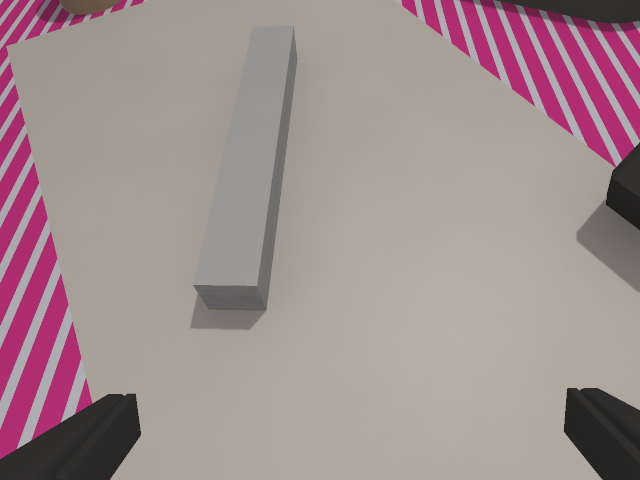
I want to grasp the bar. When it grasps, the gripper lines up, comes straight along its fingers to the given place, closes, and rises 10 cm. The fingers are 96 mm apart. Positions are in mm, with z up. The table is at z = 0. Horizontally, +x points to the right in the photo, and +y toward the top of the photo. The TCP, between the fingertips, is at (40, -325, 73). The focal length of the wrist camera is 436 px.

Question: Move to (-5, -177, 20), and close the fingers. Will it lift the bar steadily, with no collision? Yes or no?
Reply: Yes
